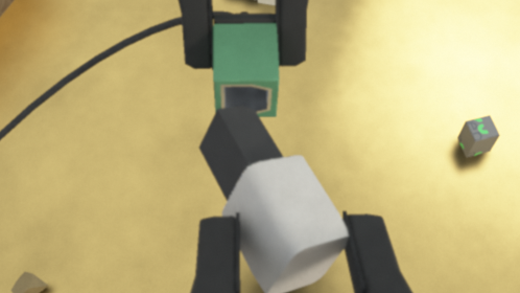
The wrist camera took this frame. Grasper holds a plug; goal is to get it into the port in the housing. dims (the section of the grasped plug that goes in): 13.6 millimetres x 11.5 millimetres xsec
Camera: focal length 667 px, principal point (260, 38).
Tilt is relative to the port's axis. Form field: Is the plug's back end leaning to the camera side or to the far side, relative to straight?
The back end leans 5° to the camera side.

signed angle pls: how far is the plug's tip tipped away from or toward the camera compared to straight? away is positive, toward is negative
+5°

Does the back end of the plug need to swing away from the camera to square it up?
Yes

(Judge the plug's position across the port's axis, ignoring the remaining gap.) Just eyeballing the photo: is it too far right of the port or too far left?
It's too far left.

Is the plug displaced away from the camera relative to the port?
No

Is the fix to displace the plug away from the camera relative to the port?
Yes

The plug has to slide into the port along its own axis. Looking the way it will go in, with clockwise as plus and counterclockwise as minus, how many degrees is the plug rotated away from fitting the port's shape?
+24°

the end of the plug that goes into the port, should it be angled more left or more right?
right
